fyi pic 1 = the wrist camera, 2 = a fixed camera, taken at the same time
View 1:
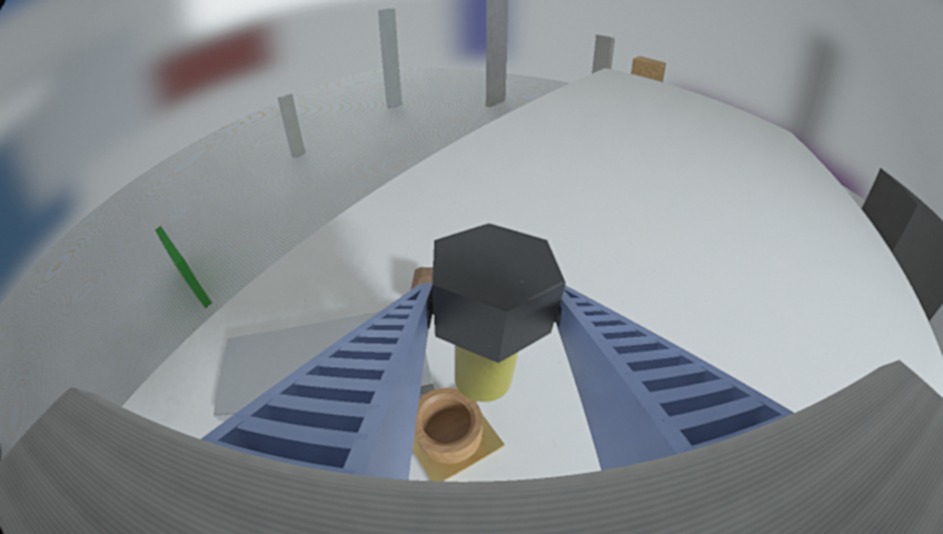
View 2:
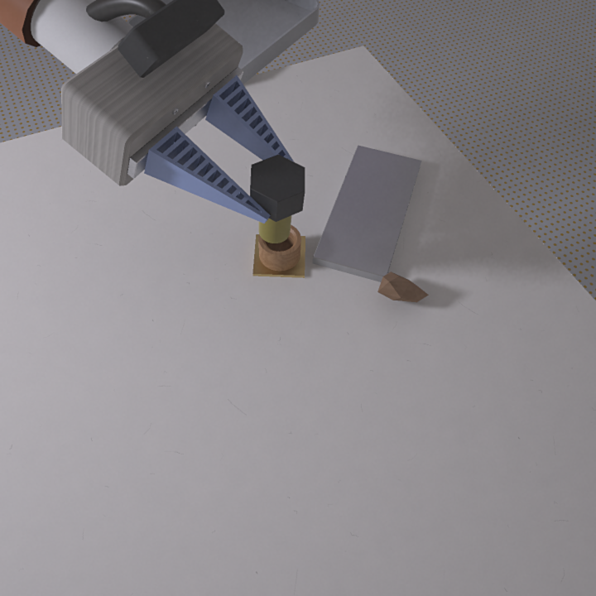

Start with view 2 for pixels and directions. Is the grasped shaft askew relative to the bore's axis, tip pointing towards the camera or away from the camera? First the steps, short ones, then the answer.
Tip at (274, 231)
50 mm back along its center line: (277, 189)
If it were straight, that would be at (274, 184)
The difference has a component of 4.4 px towards the camera
At about 1.03 px/mm, that's 4.4 / 1.03 = 4.3 mm
Its tail end leans asin(4.3 / 50) = 5° that way, so its tip points away from the camera
Answer: away

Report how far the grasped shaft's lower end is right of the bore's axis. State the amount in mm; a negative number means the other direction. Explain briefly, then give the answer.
Tip at (274, 231), bore at (279, 238)
Gap along the axis ≈ 29.9 mm
Pushed straight in, it lands at (274, 255)
Its miss has a component of 5.4 px left
Scale that way ≈ 1.22 px/mm
Offset = 5.4 / 1.22 = 4.4 mm
Answer: -4.4

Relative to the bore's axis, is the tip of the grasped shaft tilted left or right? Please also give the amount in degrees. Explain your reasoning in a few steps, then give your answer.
Tip at (274, 231)
50 mm back along its center line: (277, 189)
If it were straight, that would be at (274, 184)
The difference has a component of 3.0 px right
At about 1.43 px/mm, that's 3.0 / 1.43 = 2.1 mm
Its tail end leans asin(2.1 / 50) = 2° that way, so its tip points left
Answer: left, 2°

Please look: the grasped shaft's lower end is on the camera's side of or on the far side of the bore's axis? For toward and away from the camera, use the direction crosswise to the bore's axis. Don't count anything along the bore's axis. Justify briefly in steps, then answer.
View 2: tip at (274, 231), bore at (279, 238)
View 1: tip at (483, 379), bore at (446, 419)
Let g be the gap along the axis, d the offset away from view 2's camera, and s the offset to the right in view 2
s ≈ -4.4 mm
In view 2 it looks 5.3 mm out along the axis: 0.64 g + 0.77 d + 0.01 s = 5.3
In view 1 it looks 18.5 mm across the axis (right is positive): -0.93 d - 0.38 s = 18.5
Solving: g = 30.1 mm, d = -18.1 mm
Answer: camera's side
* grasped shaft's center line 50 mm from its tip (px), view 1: (493, 290)
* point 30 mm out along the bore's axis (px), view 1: (440, 392)
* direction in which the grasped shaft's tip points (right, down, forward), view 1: [-0.05, 0.79, 0.61]
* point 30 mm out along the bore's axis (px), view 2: (280, 213)
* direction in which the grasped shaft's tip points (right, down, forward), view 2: [-0.07, 0.50, 0.86]
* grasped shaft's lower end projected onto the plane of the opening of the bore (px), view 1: (481, 407)
